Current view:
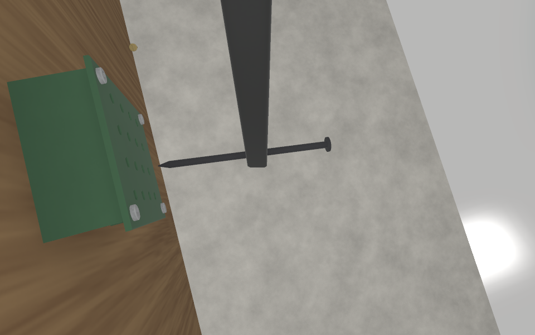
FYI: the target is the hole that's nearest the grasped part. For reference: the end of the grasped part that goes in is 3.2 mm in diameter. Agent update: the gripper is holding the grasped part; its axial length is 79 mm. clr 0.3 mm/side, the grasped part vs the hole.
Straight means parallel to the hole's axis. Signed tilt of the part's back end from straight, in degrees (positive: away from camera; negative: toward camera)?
-5°

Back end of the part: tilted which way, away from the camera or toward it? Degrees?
Toward the camera, 5°

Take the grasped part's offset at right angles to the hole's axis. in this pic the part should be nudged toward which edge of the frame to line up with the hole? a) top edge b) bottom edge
a

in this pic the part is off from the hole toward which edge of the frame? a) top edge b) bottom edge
b

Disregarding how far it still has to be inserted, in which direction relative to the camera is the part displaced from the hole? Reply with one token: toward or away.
away

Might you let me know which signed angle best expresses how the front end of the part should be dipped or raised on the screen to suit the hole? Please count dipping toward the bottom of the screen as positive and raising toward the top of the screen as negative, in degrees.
+7°

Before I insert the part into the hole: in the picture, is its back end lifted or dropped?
Dropped
